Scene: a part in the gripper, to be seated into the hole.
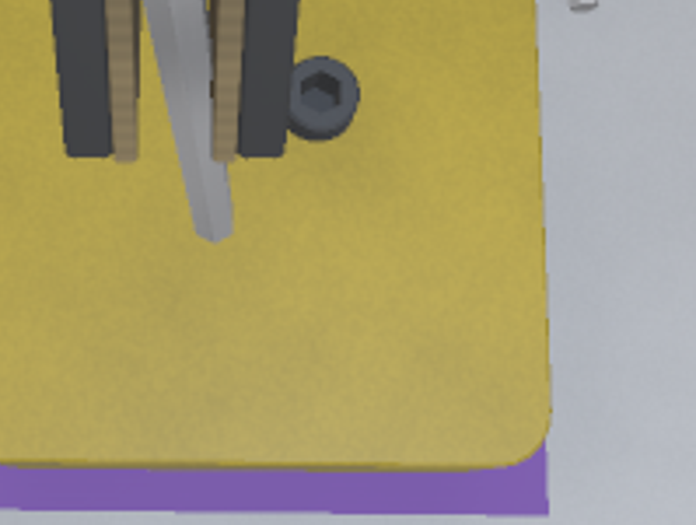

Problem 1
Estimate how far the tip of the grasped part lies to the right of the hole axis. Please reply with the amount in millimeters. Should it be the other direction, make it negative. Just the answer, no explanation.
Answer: -7.3
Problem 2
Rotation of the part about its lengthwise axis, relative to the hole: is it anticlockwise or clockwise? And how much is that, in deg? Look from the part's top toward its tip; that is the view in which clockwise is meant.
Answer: anticlockwise, 1°
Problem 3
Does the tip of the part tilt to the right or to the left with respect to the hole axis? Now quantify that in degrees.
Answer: right, 6°
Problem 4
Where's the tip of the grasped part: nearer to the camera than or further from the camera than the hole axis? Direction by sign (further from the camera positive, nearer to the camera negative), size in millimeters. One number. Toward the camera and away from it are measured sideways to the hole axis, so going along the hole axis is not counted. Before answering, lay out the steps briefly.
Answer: Tip at (214, 224), hole at (321, 92)
Gap along the axis ≈ 1.7 mm
Pushed straight in, it lands at (214, 228)
Its miss has a component of 158.6 px nearer to the camera
Scale that way ≈ 9.07 px/mm
Offset = 158.6 / 9.07 = 17.5 mm
Final answer: -17.5
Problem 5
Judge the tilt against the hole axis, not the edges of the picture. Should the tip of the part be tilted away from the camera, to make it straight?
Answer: Yes
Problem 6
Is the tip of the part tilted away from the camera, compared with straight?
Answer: No
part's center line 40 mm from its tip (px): (183, 45)
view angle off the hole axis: 21°
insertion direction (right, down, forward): [0.00, 0.16, 0.99]
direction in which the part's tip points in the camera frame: [0.09, 0.26, 0.96]
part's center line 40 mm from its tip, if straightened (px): (232, 95)
